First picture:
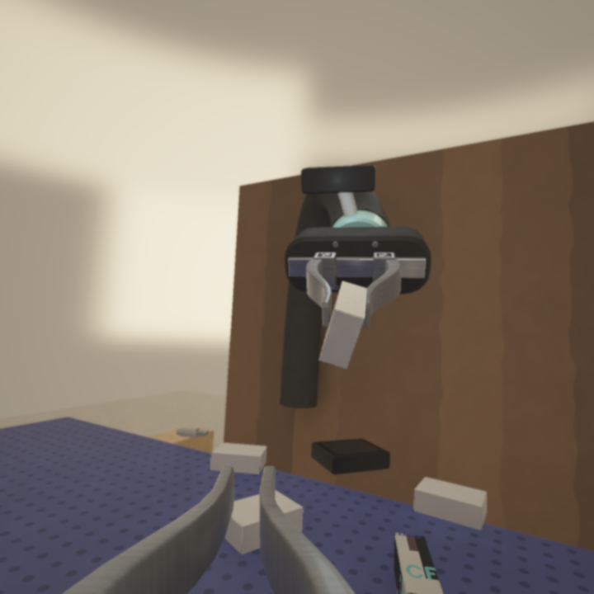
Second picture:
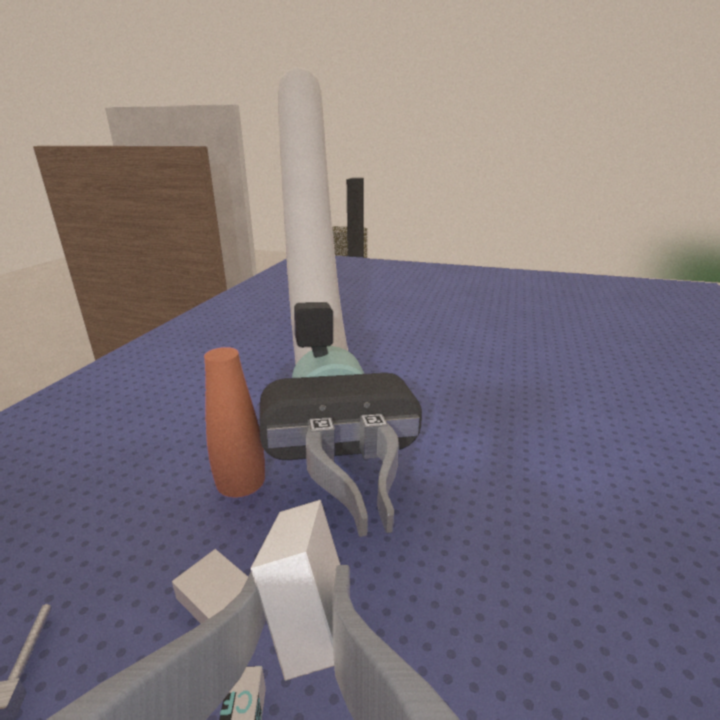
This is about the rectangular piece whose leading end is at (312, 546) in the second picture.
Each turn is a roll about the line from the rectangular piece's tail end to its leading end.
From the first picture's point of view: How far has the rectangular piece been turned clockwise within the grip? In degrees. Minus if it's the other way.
17

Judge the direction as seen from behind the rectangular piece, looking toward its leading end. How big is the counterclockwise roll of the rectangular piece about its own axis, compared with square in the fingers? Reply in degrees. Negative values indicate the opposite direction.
17

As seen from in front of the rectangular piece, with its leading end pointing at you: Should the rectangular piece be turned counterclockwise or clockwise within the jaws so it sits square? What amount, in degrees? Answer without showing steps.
Counterclockwise, 17°
